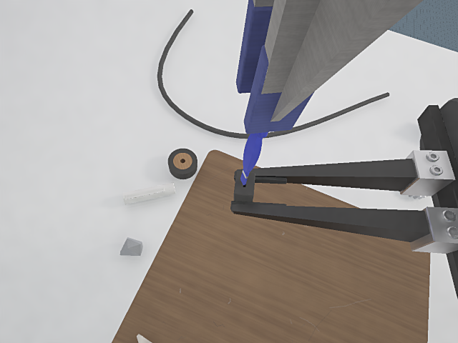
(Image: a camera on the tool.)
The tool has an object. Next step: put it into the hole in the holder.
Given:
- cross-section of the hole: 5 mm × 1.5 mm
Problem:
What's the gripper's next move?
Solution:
Swing the object's back end 6° left and 5° to the near side, pivoting on its leading end. Twist it 28° clockwise, as seen from its back end. Move the object 0.12 cm right. Then push it straight in.

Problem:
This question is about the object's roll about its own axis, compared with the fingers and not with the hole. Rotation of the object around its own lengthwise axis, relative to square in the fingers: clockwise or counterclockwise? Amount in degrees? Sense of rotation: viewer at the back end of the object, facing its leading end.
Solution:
Unclear from this view: somewhere between 6° clockwise and 26° counterclockwise. A closer look or another angle would help.

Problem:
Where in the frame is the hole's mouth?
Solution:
(244, 183)

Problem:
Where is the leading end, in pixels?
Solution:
(242, 182)

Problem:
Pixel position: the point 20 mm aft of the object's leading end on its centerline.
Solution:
(248, 163)

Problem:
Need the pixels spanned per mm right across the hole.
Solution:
1.8

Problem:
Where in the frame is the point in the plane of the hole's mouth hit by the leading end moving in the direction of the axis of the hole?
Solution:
(242, 182)
